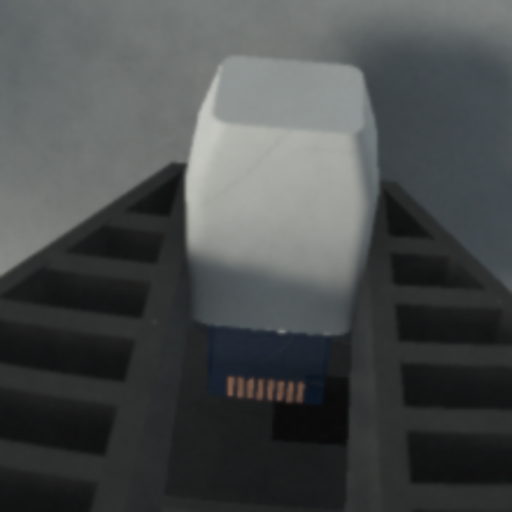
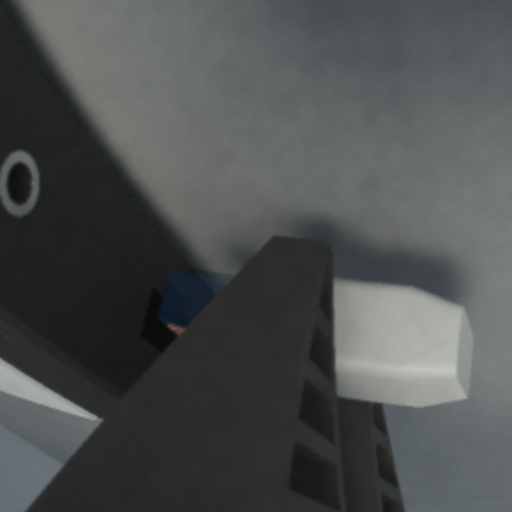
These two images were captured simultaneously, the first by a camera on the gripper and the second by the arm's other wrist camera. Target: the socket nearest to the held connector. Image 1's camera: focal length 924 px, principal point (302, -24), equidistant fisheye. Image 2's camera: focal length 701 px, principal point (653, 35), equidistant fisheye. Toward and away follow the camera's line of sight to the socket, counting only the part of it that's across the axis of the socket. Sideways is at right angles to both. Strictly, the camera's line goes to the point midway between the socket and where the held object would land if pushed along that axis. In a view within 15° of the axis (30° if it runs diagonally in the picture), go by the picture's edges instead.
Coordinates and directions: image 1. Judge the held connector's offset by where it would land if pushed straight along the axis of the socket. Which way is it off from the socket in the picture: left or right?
Left
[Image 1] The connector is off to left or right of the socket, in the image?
Left
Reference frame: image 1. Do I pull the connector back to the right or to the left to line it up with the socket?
right
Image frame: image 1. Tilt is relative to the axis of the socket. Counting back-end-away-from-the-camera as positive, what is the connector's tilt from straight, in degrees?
-2.8 degrees
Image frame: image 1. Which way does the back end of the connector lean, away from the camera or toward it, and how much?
Toward the camera, 2.8 degrees.
